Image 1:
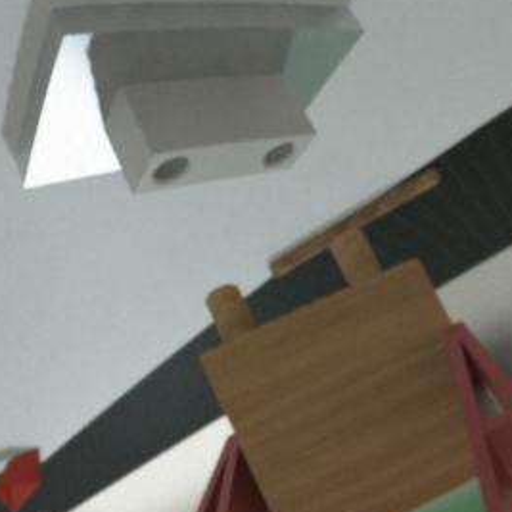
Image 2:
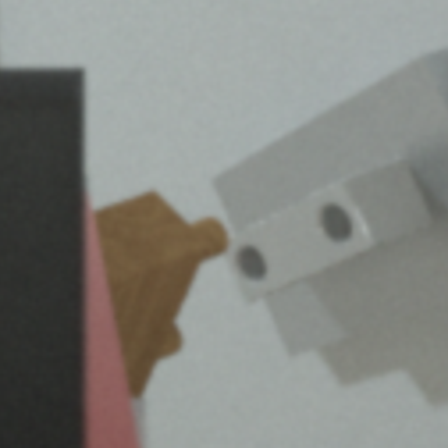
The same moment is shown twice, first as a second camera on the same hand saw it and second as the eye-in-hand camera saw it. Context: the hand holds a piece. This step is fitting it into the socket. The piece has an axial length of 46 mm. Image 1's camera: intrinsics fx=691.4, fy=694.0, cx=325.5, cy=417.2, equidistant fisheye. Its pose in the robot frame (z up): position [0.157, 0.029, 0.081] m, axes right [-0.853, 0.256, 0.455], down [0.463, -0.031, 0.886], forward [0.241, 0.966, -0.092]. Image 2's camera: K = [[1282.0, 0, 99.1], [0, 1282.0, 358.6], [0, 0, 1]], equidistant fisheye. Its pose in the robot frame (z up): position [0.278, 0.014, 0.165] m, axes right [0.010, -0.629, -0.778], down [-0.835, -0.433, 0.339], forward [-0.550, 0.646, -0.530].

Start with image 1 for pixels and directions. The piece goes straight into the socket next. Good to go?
Not yet. Twist the piece 29° clockwise, as seen from its rear end. Then slide it straight in.
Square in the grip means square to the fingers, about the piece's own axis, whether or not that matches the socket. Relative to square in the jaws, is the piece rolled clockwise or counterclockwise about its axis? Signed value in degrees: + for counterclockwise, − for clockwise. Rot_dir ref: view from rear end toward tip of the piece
-26
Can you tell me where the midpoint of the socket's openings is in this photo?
(228, 161)
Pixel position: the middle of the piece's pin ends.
(283, 263)
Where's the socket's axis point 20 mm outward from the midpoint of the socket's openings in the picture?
(277, 254)
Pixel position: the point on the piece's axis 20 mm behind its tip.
(335, 368)
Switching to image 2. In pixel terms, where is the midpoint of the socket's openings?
(290, 245)
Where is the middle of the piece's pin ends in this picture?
(193, 286)
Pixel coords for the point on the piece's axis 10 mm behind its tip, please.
(146, 306)
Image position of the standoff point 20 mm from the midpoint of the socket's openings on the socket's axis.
(202, 282)
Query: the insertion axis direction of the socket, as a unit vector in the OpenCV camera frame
[0.78, -0.34, 0.53]
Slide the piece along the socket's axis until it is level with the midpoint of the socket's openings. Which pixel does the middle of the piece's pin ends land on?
(290, 246)
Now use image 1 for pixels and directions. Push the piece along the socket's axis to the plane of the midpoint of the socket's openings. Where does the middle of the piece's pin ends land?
(229, 161)
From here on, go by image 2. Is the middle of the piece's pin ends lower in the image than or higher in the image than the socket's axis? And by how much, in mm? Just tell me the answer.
0.1 mm lower
